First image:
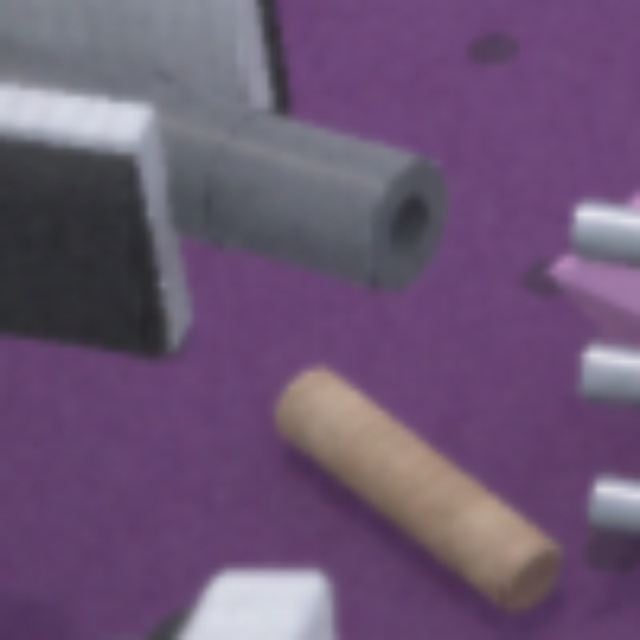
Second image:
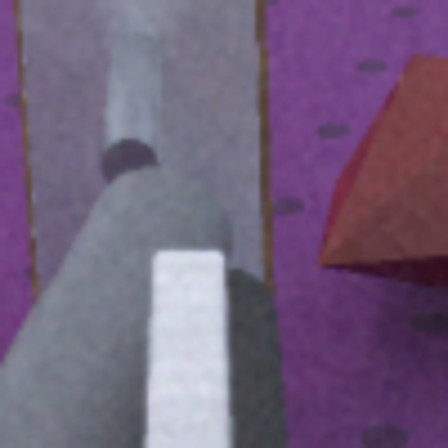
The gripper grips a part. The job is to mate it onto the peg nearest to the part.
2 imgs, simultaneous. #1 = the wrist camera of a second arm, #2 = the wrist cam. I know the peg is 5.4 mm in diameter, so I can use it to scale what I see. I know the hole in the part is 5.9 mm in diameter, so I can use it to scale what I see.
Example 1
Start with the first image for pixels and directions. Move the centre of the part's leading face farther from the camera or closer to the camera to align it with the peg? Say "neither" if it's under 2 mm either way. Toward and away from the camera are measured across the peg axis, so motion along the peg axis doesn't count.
farther
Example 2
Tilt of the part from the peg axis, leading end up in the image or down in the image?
down
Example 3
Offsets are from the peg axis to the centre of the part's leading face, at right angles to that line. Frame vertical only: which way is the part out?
Toward the bottom
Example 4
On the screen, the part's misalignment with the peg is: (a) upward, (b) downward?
(b) downward
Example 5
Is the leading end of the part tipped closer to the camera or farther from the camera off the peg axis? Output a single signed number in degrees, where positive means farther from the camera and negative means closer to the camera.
-14
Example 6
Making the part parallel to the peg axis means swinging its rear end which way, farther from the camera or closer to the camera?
closer
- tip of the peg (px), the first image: (580, 229)
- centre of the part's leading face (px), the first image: (409, 225)
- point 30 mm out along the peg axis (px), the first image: (261, 183)
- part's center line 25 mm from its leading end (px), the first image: (182, 161)
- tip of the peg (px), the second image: (129, 165)
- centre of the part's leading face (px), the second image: (164, 229)
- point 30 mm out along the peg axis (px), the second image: (117, 330)
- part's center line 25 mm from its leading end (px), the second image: (76, 410)
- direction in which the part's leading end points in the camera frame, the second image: [0.23, -0.35, 0.91]
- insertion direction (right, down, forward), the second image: [-0.02, -0.26, 0.96]
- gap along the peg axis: 14.8 mm
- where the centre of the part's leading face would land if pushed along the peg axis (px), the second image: (166, 156)
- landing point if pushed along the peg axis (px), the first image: (568, 249)
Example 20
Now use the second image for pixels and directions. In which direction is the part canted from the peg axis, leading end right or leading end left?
right
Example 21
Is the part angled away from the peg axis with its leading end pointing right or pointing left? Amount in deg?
right, 14°
